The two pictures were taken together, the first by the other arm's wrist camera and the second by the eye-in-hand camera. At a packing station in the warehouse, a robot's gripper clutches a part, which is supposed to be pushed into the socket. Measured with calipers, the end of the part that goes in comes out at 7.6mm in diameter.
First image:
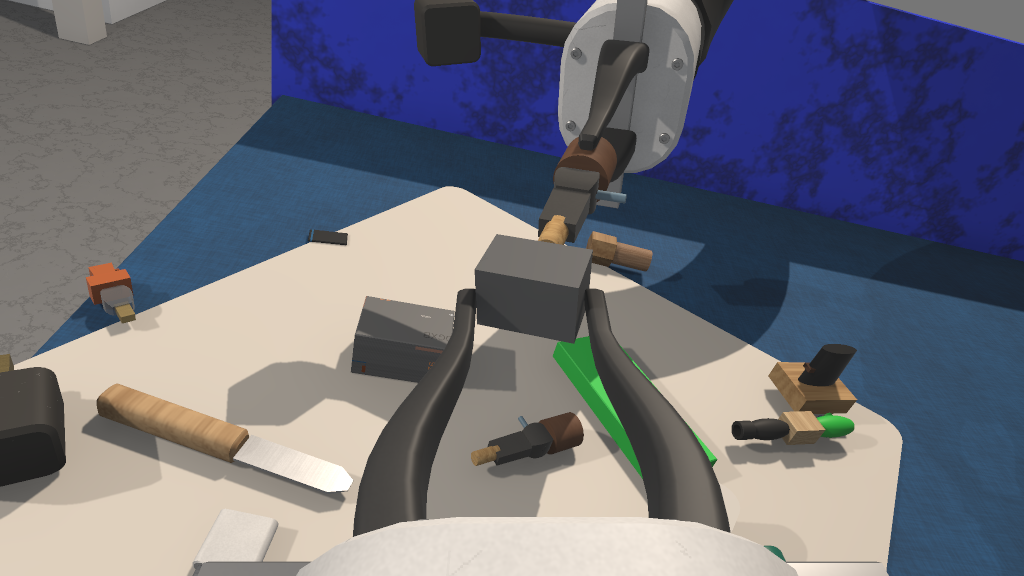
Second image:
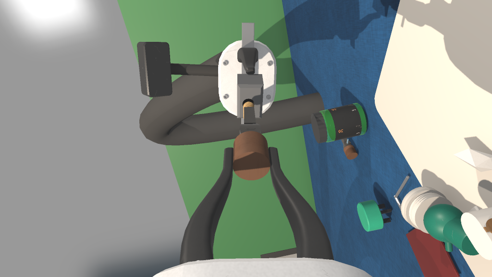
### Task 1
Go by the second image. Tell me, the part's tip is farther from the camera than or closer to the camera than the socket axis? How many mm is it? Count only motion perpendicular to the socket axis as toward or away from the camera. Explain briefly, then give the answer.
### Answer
The second image: leading end at [248, 106], socket at [248, 104]
The first image: leading end at [547, 250], socket at [547, 262]
Let g be the gap along the axis, d the offset away from the second image's camera, and s the offset to the right in the second image
s ≈ 0.1 mm
In the second image it looks 1.5 mm out along the axis: 0.48 g + 0.88 d = 1.5
In the first image it looks -1.6 mm across the axis (right is positive): 0.97 d + 0.25 s = -1.6
Solving: g = 6.2 mm, d = -1.7 mm
Answer: 1.7 mm closer
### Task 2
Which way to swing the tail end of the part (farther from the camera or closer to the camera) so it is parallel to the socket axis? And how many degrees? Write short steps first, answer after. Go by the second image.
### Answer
If it were straight, the part would be seen about 29° from end-on
It's seen about 29° from end-on
Its tail end leans 29 - 29 = 0°
Answer: 0°
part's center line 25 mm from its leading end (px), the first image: [566, 209]
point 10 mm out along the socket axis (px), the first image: [555, 244]
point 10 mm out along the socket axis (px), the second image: [248, 111]
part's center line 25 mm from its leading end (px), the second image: [249, 125]
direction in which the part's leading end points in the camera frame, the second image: [-0.02, -0.58, 0.81]
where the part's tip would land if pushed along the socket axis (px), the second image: [248, 102]
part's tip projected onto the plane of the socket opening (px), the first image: [541, 261]
